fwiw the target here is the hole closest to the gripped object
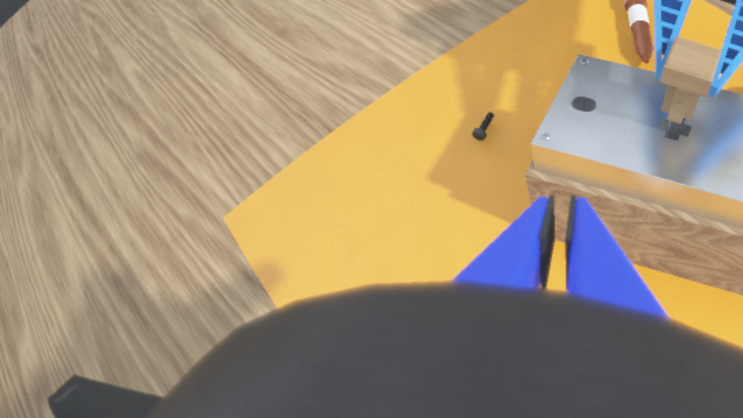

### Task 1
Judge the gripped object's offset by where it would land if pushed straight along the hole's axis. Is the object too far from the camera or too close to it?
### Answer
Too far from the camera, by 2.4 mm.
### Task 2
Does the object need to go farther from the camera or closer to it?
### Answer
Closer to the camera, by 2.4 mm.
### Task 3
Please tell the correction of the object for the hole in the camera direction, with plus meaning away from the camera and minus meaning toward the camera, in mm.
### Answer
-2.4 mm
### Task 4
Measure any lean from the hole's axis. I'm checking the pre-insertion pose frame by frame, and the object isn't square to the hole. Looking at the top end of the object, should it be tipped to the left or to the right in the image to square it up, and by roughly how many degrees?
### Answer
To the left, about 6°
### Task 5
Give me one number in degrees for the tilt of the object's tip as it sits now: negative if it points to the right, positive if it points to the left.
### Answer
+6°
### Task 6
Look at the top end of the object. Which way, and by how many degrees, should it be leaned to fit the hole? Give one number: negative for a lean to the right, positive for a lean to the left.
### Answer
+6°
